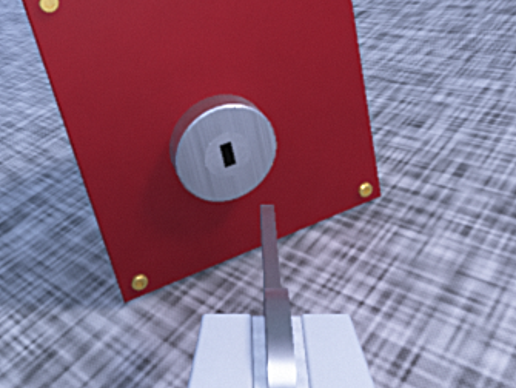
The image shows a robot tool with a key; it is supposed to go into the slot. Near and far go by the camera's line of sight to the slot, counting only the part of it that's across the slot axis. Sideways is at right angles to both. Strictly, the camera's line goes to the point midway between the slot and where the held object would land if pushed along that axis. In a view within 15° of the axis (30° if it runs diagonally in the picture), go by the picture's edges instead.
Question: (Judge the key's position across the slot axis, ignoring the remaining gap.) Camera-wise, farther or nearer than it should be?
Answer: Nearer

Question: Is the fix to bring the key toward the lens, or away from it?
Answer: Away from the lens, 1.2 mm.

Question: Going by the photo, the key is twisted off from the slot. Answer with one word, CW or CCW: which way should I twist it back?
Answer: CCW

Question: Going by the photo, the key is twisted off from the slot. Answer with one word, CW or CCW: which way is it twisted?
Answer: CW

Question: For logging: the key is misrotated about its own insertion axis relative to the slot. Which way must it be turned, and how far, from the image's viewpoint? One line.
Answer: counterclockwise 12 degrees

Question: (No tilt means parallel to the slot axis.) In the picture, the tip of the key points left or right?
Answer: right

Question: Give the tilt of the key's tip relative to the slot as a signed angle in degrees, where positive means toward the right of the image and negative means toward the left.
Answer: +18°

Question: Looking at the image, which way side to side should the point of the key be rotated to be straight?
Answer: Left
